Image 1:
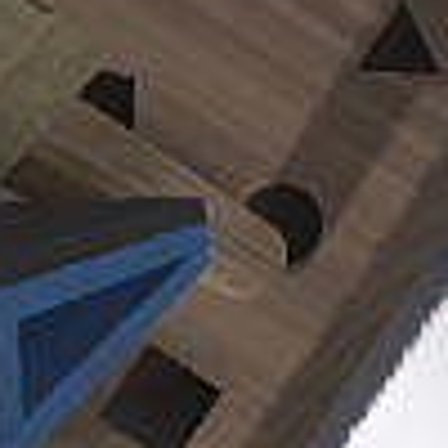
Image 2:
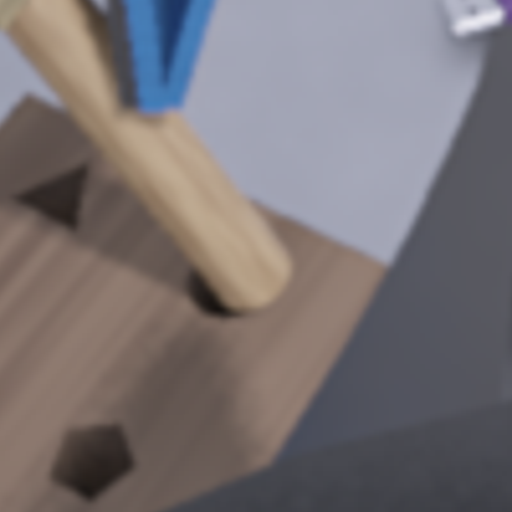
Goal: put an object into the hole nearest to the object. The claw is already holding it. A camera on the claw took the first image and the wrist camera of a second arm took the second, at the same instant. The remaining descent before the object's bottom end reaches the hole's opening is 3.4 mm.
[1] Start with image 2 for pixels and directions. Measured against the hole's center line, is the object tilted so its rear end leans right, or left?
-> left
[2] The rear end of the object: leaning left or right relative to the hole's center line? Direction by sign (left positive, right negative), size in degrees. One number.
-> 17
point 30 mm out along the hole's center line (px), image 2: (192, 122)
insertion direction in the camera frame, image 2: [0.01, 0.70, 0.72]
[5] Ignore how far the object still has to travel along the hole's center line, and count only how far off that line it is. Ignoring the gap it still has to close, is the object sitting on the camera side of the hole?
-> Yes
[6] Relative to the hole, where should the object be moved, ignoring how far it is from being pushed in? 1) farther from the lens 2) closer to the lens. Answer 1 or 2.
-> 1
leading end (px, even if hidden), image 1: (250, 259)
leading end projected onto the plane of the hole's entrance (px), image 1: (262, 256)
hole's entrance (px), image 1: (280, 225)
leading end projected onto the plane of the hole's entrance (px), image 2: (260, 295)
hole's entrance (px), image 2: (229, 282)
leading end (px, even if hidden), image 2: (257, 278)
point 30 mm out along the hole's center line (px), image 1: (156, 249)
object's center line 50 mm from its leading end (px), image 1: (13, 126)
